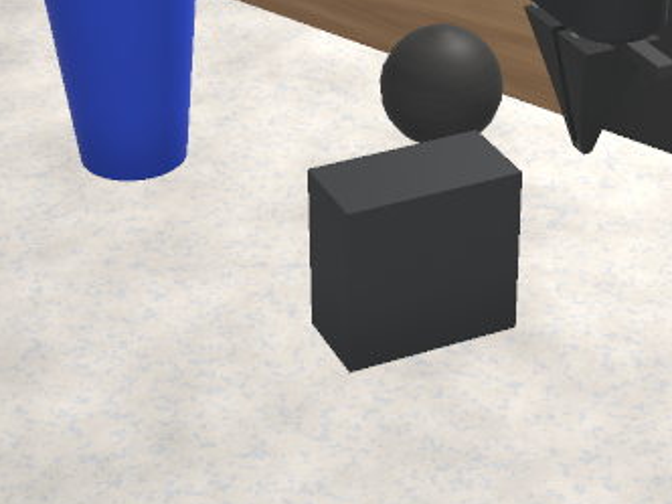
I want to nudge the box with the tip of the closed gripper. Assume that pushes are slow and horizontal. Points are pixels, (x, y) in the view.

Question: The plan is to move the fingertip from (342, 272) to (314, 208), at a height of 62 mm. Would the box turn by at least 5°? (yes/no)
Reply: yes
